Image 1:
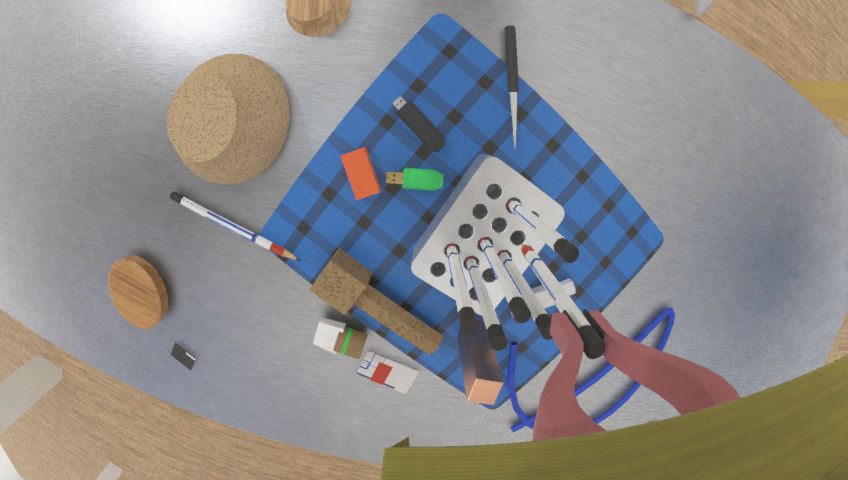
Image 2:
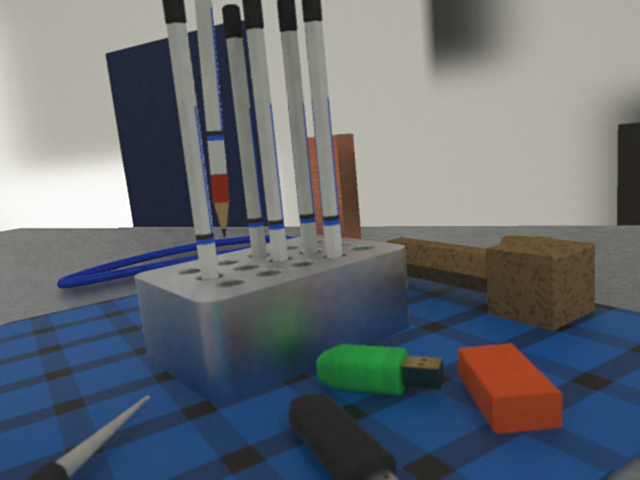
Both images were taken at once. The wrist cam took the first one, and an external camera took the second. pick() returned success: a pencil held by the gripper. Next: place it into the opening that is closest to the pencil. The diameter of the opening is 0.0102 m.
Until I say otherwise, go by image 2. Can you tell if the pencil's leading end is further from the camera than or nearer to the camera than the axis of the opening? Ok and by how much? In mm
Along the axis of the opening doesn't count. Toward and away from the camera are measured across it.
further, 0.4 mm
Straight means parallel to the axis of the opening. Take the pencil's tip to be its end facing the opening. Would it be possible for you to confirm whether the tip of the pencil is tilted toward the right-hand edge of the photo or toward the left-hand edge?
It is tilted toward the left-hand edge.
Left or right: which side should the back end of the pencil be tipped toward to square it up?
Left
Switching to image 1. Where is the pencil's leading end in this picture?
(521, 243)
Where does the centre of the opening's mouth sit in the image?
(518, 238)
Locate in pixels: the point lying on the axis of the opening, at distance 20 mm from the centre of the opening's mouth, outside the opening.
(525, 247)
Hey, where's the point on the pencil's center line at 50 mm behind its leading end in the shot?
(540, 269)
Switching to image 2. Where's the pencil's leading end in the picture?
(224, 237)
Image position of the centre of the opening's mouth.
(227, 262)
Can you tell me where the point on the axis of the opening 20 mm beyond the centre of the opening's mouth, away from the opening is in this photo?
(221, 215)
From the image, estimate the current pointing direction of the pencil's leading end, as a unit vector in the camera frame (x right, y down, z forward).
[0.05, 0.98, 0.20]
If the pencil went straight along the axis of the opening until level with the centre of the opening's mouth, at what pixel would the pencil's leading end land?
(227, 262)
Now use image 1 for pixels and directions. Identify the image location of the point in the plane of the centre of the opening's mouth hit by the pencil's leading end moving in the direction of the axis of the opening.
(518, 239)
